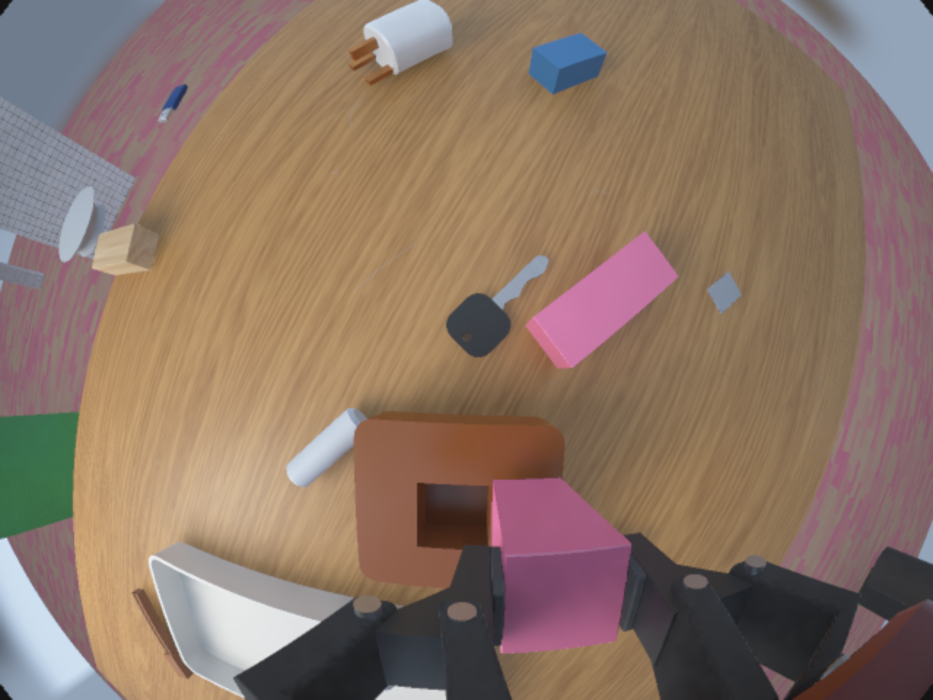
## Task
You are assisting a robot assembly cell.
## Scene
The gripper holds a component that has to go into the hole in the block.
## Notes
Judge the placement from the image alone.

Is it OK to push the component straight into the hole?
Not yet. Swing the component's rear end 5° farther from the camera, pivoting on its tip. Shift the component 0.0280 m left and 0.0038 m farther from the camera. Then guide it straight in.
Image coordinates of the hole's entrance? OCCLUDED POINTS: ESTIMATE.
[453, 518]
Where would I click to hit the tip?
[526, 511]
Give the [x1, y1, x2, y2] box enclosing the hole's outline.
[416, 482, 491, 550]
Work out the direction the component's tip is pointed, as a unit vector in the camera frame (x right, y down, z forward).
[0.04, 0.14, 0.99]
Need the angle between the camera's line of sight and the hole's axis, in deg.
24
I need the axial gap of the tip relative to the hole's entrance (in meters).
0.0081
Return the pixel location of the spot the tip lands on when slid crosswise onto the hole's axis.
[451, 526]
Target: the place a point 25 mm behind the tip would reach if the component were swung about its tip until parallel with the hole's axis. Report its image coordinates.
[536, 540]
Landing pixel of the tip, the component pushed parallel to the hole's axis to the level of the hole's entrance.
[523, 503]
